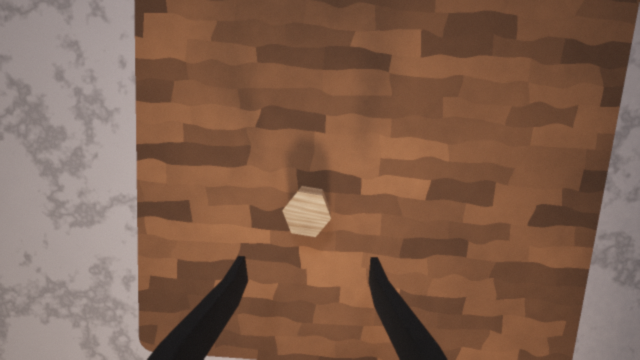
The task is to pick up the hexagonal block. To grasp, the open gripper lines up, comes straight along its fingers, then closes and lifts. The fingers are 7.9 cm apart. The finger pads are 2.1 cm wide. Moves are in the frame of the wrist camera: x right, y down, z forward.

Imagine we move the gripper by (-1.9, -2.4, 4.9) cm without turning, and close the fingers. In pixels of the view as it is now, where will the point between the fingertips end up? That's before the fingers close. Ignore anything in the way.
(288, 219)

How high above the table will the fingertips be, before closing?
1.9 cm

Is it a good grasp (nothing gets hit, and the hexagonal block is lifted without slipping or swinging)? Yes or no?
Yes
